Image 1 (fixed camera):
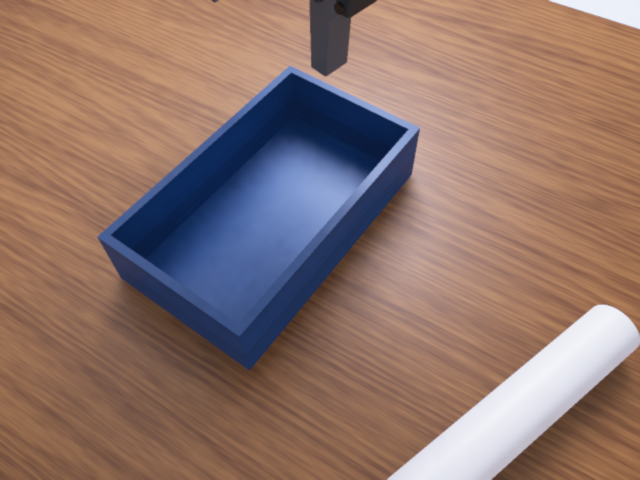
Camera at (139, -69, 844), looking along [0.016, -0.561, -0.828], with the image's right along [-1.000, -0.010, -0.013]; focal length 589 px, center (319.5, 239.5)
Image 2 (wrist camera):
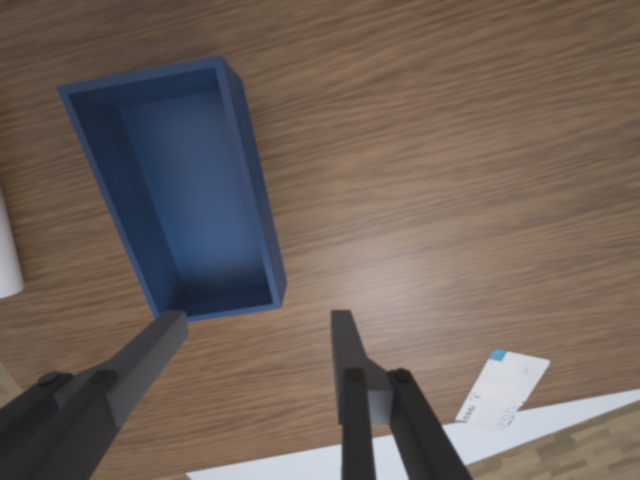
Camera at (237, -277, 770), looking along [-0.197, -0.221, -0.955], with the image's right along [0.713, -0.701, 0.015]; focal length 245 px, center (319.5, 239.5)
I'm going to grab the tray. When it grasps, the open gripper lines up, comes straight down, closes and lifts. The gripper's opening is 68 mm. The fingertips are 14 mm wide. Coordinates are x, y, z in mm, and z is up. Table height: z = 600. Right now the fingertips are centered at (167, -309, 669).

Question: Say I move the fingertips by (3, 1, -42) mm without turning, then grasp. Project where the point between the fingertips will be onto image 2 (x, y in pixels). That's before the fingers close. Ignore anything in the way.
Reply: (275, 278)

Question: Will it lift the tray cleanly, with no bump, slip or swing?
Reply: Yes.

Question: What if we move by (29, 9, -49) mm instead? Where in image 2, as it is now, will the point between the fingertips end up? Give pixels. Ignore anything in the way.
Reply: (296, 238)

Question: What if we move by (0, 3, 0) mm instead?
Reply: (254, 319)
